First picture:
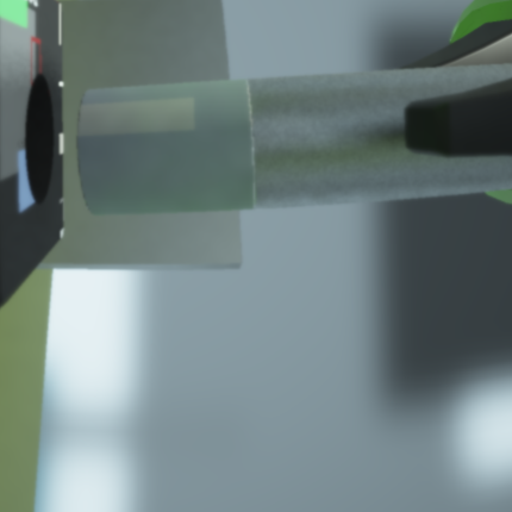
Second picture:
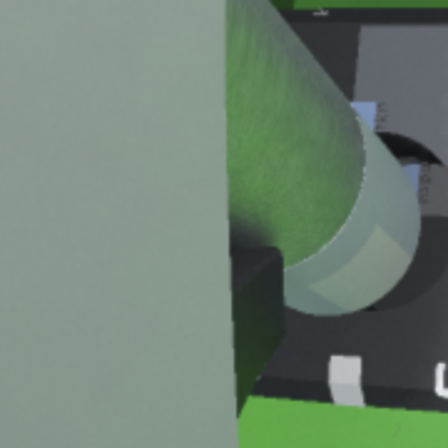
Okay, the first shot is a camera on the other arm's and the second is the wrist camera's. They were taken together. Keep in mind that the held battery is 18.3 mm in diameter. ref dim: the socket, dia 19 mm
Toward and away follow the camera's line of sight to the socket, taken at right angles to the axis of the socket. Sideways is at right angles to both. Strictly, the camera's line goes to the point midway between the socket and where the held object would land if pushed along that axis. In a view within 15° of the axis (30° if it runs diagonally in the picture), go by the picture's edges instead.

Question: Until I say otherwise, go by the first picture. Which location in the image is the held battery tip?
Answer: (91, 152)
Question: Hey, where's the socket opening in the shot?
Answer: (40, 138)
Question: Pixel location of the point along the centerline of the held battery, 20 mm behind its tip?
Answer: (229, 145)
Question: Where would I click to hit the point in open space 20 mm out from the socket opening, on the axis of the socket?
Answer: (180, 139)
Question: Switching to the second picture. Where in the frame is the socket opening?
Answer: (373, 220)
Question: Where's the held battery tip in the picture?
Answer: (331, 224)
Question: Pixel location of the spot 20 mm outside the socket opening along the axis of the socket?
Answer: (307, 188)
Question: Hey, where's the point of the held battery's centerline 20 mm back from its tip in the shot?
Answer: (269, 174)
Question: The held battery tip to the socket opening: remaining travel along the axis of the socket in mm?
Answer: 7.1 mm
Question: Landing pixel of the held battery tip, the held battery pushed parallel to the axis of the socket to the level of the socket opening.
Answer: (353, 234)
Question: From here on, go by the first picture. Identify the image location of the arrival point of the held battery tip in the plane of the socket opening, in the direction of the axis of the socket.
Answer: (43, 152)
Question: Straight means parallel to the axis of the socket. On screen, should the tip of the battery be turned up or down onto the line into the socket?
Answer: up
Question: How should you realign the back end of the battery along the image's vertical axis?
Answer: Tilt it down
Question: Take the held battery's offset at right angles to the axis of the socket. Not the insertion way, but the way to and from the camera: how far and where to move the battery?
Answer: 1.7 mm closer to the camera
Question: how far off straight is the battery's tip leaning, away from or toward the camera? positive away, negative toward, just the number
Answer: +5°
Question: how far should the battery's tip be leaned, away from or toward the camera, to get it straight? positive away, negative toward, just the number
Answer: -5°
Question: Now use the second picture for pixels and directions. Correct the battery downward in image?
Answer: No
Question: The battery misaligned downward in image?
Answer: Yes
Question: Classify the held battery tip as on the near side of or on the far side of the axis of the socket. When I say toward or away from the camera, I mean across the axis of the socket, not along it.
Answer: far side
